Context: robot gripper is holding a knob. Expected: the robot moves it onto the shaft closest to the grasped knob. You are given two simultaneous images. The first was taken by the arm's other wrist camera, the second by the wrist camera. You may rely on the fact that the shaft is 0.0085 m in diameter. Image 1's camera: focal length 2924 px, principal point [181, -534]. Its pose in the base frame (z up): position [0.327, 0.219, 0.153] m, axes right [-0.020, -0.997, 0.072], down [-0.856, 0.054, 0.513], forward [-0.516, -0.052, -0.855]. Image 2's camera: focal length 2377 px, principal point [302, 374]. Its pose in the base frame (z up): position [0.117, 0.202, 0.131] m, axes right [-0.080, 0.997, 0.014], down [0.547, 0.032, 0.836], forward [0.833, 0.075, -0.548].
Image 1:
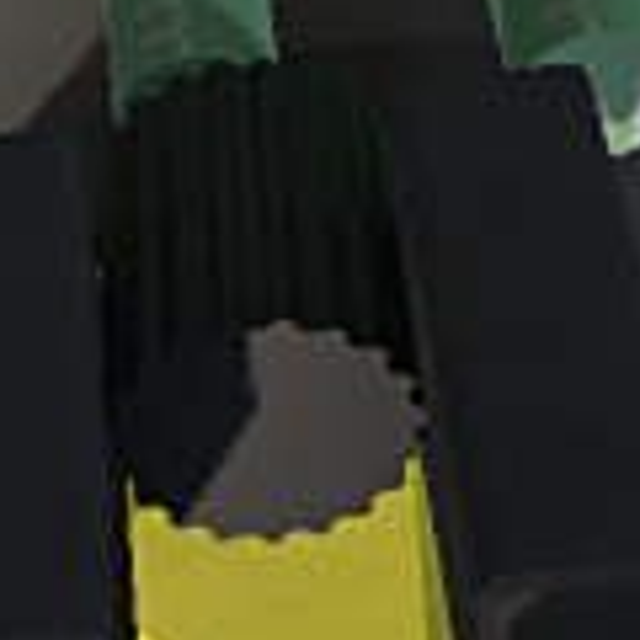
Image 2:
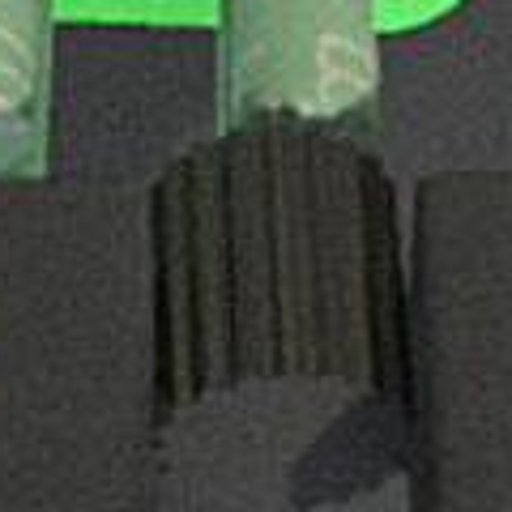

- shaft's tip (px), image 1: [199, 121]
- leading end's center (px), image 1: [247, 167]
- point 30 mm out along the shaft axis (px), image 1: [256, 638]
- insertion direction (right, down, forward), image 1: [-0.07, -0.51, 0.86]
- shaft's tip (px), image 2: [306, 146]
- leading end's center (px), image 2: [271, 202]
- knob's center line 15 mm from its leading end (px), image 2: [285, 426]
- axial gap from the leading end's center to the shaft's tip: 4 mm
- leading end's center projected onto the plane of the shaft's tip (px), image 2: [271, 149]
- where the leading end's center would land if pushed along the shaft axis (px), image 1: [240, 111]

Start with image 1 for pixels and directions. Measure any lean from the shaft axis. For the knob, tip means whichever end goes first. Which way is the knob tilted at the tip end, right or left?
Right

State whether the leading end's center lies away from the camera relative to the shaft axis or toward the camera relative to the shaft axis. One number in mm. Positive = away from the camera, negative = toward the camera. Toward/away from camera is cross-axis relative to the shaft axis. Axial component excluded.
0

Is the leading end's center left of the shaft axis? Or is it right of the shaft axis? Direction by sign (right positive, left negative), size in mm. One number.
2

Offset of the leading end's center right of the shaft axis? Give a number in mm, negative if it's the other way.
2
